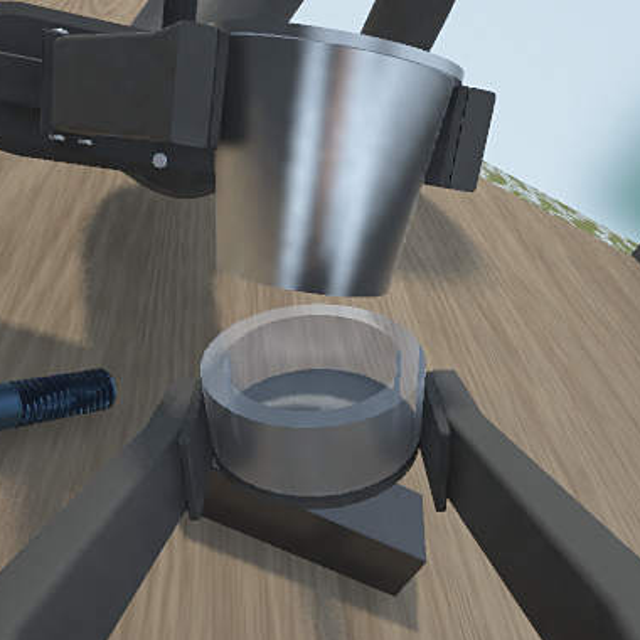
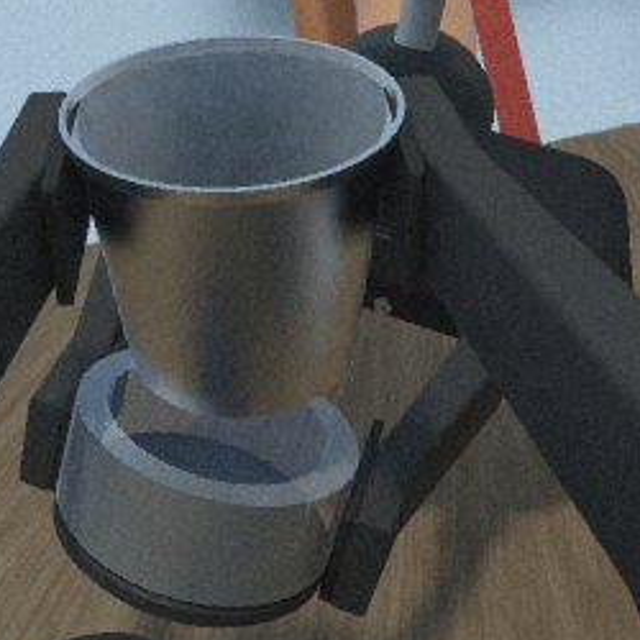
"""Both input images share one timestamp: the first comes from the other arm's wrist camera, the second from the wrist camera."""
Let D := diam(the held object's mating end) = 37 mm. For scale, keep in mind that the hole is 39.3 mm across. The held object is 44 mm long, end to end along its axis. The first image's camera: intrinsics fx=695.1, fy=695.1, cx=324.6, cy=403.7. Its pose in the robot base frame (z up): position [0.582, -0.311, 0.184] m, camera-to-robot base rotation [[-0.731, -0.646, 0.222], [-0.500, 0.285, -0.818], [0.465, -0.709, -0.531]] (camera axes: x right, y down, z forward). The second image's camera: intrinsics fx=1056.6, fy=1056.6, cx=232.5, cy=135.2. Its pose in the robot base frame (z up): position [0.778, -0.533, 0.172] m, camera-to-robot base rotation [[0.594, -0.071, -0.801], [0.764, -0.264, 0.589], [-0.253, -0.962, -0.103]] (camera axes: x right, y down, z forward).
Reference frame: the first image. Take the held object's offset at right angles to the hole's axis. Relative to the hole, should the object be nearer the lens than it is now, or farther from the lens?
Nearer
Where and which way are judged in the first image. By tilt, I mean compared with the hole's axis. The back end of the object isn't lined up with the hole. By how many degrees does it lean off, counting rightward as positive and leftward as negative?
+11°
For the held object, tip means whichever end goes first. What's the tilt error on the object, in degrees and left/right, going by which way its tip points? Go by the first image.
11° left
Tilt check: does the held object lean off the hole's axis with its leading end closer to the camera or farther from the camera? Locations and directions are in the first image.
Closer
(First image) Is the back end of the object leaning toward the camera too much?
No
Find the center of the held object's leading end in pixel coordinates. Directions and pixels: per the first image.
(303, 276)
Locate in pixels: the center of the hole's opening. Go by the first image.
(312, 358)
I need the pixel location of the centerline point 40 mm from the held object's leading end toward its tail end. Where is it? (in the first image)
(333, 73)
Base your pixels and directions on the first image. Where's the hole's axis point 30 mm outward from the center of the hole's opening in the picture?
(307, 230)
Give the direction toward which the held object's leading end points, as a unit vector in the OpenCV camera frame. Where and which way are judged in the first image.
[-0.16, 0.93, 0.32]
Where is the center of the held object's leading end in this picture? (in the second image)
(242, 338)
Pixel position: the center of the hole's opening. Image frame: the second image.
(219, 415)
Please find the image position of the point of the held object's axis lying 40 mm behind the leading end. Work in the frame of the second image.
(232, 124)
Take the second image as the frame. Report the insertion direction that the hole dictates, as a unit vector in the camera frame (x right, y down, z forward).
[-0.23, 0.94, 0.25]
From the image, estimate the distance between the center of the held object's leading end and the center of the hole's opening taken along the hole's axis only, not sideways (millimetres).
17.6 mm
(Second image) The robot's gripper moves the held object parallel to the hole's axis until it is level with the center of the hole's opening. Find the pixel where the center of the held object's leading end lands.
(218, 431)
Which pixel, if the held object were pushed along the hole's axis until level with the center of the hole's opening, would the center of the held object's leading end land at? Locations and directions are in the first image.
(306, 346)
